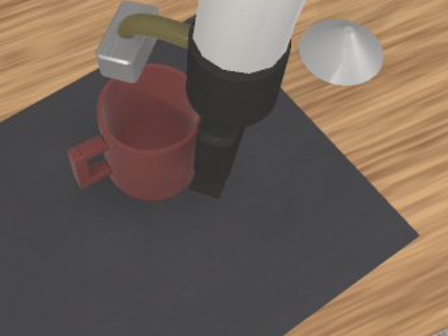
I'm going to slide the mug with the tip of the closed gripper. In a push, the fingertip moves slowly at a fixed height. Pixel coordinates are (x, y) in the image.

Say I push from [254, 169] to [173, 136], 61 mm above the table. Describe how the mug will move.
It slides along with almost no turn.
